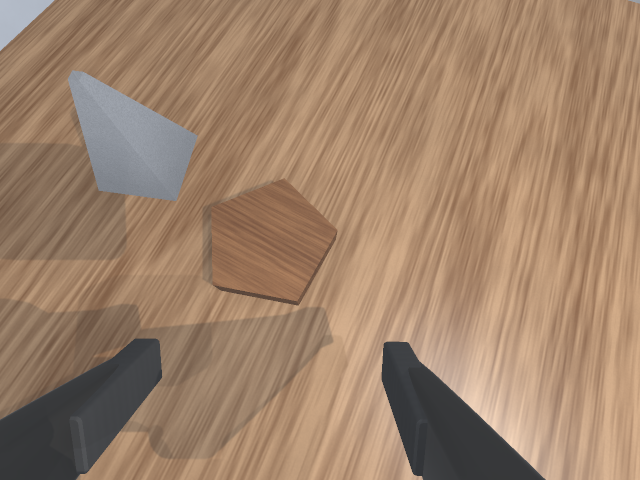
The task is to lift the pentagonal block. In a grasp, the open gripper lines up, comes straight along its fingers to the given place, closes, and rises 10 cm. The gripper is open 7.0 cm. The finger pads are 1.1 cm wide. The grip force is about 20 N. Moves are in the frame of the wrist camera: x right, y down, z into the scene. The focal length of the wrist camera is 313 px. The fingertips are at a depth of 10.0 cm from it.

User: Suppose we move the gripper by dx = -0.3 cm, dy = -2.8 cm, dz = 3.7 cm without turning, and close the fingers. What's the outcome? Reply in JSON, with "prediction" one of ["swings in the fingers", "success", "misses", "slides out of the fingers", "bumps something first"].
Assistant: {"prediction": "slides out of the fingers"}
